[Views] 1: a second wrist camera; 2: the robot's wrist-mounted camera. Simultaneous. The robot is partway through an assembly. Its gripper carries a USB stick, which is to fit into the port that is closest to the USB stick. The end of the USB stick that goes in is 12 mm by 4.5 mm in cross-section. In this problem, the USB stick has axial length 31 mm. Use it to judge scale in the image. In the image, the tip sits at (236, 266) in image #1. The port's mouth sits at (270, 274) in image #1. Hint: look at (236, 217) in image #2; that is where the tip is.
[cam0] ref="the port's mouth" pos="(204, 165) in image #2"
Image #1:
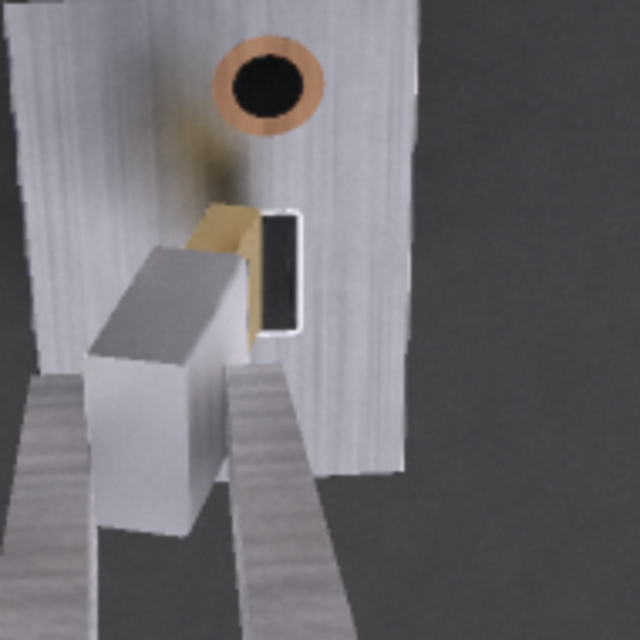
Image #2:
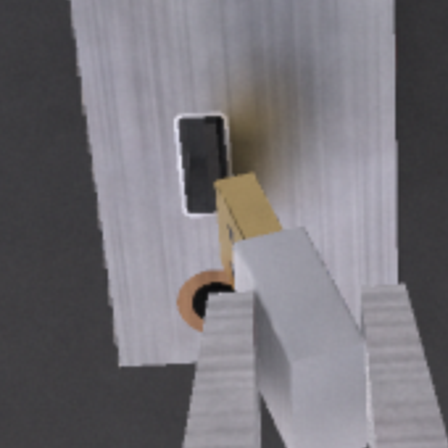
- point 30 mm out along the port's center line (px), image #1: (297, 481)
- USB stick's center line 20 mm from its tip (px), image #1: (176, 376)
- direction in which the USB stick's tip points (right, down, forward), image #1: [0.25, -0.49, 0.83]
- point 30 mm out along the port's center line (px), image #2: (199, 324)
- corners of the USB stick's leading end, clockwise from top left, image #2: (214, 179), (253, 170), (258, 253), (220, 262)
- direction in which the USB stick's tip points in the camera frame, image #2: [-0.34, -0.64, 0.69]
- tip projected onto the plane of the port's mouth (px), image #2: (236, 194)
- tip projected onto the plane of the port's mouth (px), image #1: (233, 237)
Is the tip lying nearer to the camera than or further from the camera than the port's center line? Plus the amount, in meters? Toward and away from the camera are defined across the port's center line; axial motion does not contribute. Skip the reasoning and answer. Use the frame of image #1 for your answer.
0.0043 m nearer
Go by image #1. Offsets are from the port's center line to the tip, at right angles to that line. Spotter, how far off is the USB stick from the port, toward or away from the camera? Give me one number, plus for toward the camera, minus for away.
+4.3 mm
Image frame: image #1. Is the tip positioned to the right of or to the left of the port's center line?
left
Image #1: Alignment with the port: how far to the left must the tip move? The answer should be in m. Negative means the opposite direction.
-0.0029
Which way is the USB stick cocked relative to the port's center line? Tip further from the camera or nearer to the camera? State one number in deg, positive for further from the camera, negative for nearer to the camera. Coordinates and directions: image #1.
8
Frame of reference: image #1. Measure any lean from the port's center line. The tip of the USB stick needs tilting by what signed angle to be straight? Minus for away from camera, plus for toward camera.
+8°
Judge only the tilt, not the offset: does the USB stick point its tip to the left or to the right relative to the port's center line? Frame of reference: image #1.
right
